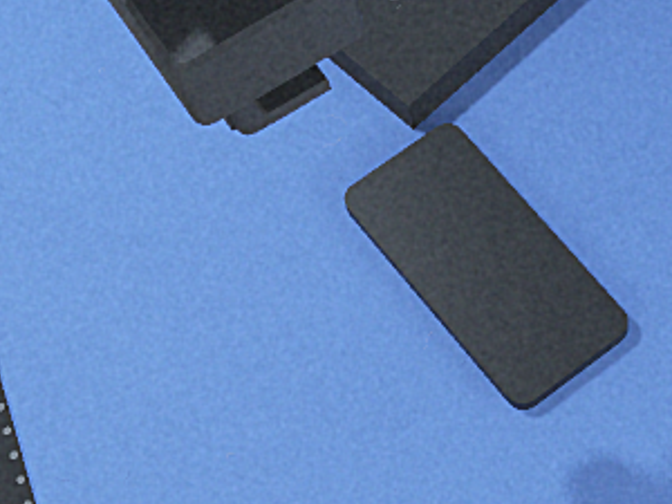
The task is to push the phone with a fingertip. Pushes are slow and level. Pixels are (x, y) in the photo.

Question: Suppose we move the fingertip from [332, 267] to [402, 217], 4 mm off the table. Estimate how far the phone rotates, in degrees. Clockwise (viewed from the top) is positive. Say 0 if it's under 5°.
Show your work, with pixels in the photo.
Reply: In the photo, it goes mostly right.
The center of mass is at [484, 262].
The push's line passes above the center of mass.
Pushing right, above the center of mass, turns it clockwise.
Answer: 17
